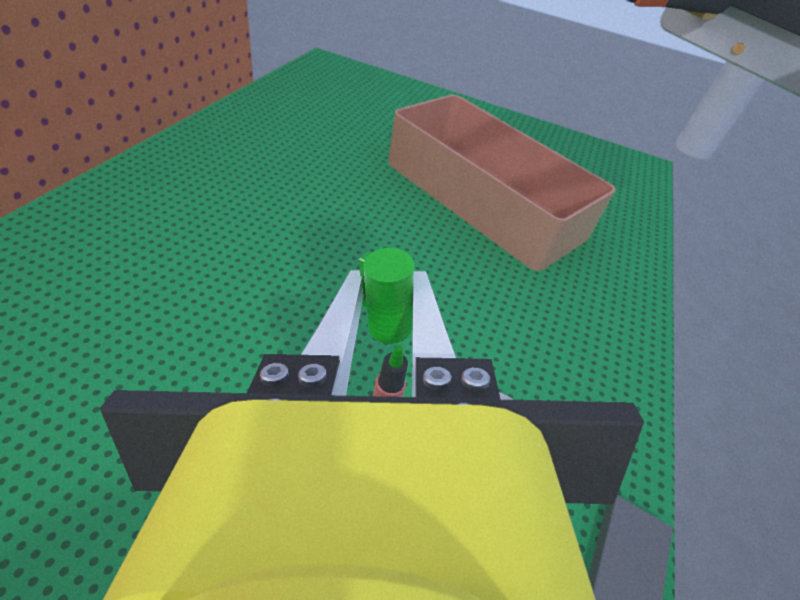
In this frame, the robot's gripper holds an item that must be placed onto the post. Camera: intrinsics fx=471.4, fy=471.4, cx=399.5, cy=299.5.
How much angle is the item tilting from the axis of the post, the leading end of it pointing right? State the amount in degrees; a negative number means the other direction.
8
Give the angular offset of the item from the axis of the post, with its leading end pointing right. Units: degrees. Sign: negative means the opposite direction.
8
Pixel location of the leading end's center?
(390, 326)
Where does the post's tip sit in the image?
(399, 347)
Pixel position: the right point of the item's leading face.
(412, 329)
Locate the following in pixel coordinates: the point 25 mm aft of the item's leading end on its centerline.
(389, 272)
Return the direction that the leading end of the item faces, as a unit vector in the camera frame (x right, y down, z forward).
[0.00, 0.69, 0.73]
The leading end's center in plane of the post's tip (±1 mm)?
No
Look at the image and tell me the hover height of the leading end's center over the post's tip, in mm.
8.2 mm
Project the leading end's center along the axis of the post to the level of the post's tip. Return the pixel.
(387, 341)
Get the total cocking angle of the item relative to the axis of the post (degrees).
8°
